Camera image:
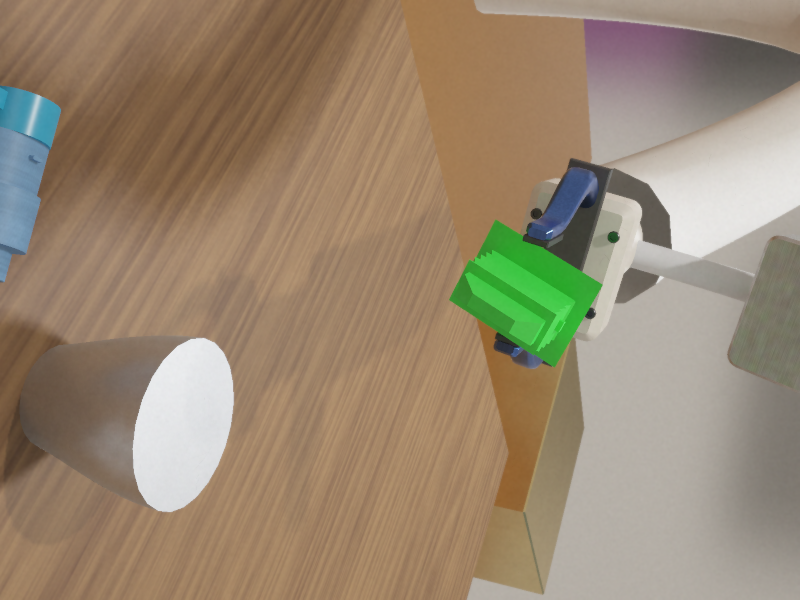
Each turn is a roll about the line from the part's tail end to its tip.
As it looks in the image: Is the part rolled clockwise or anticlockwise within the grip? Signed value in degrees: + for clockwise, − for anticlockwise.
13
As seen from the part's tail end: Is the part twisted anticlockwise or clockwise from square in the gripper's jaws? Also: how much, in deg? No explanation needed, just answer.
Anticlockwise, 13°
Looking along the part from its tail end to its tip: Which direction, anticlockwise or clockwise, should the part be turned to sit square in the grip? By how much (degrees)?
Clockwise, 13°
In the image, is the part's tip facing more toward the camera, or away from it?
Toward
